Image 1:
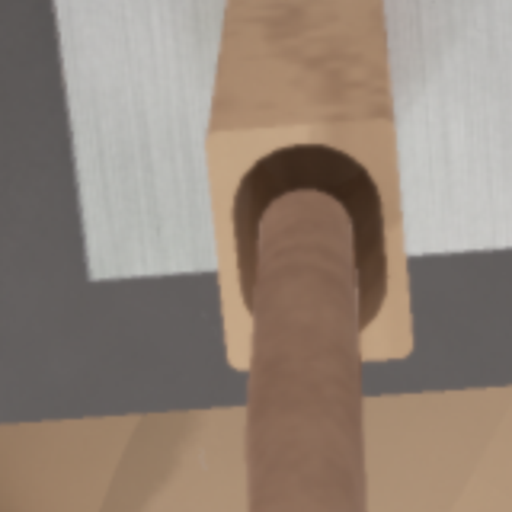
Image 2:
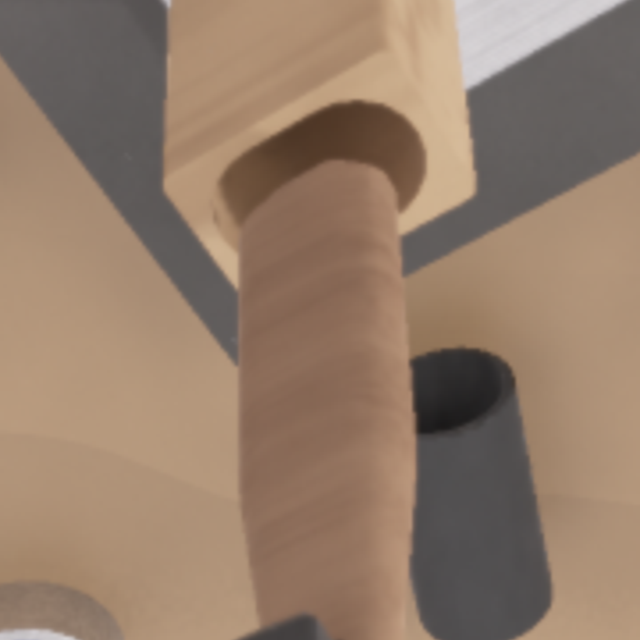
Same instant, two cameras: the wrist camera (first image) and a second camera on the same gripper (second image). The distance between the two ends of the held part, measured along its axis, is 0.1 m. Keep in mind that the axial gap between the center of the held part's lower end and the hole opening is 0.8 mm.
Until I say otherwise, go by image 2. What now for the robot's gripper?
It's lined up and straight, so guide it straight in.
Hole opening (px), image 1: [310, 246]
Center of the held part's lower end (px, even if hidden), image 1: [309, 247]
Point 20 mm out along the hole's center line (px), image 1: [309, 356]
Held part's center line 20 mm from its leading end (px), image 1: [307, 358]
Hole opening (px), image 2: [318, 187]
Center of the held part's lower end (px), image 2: [315, 195]
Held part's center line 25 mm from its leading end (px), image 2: [322, 377]
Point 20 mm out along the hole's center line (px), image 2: [323, 329]
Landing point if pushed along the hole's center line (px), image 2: [315, 189]
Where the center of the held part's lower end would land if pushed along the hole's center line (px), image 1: [309, 243]

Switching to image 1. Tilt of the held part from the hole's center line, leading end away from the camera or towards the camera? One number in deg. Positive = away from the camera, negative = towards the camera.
0
